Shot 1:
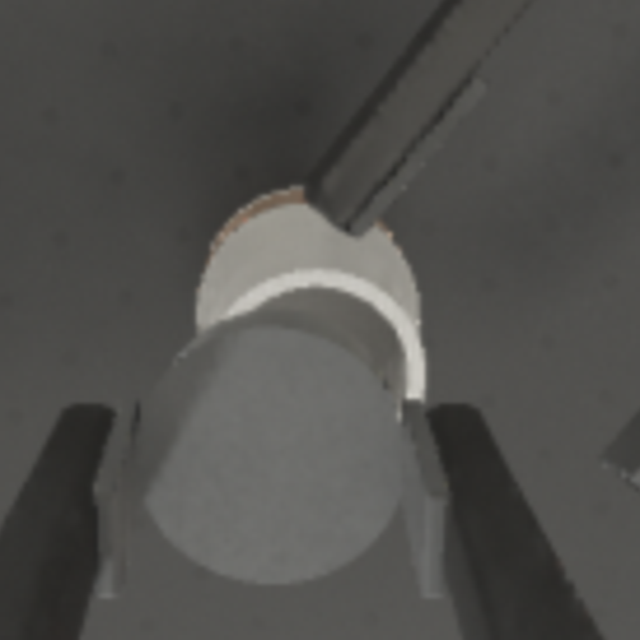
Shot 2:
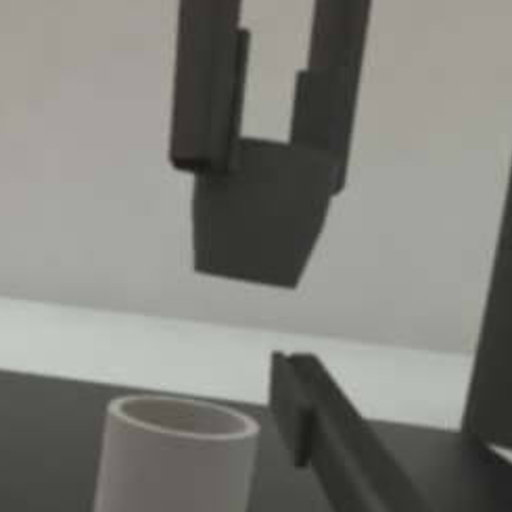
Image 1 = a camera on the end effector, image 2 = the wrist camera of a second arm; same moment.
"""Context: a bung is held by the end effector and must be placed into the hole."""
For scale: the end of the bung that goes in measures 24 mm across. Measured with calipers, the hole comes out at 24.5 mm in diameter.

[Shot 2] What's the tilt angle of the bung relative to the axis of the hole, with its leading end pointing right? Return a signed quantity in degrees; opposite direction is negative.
-2

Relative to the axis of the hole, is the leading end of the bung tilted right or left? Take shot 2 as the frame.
Left

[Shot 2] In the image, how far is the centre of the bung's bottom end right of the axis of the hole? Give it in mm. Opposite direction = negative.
7.3

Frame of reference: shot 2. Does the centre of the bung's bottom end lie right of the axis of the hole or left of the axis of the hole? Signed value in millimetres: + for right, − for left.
7.3
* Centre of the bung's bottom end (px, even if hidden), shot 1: (281, 391)
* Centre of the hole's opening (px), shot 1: (315, 377)
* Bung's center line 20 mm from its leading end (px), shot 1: (272, 447)
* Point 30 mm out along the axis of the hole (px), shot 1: (323, 448)
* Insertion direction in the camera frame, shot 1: [0.00, -0.29, 0.96]
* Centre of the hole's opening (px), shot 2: (183, 415)
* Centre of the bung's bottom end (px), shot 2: (244, 280)
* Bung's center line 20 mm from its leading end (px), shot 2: (265, 170)
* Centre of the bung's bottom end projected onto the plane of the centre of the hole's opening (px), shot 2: (221, 421)
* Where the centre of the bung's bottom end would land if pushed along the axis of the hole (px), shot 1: (279, 335)

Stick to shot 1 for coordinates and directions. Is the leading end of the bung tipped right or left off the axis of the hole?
Right

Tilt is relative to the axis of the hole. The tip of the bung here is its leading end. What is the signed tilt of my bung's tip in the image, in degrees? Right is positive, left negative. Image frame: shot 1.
3°
